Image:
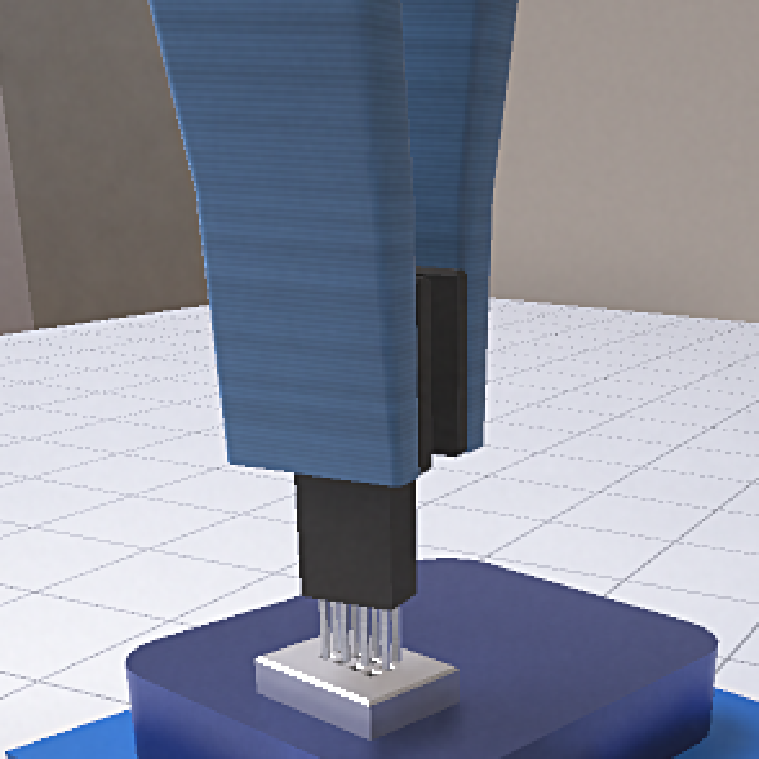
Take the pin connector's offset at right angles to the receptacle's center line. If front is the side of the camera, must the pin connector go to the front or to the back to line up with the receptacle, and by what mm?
To the back, 3.9 mm.
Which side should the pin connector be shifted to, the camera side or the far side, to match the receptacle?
The far side, 3.9 mm.
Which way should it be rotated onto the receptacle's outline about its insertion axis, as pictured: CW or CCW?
CW
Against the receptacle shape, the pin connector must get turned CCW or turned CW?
CW
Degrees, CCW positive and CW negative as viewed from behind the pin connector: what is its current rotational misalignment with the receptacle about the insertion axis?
19°
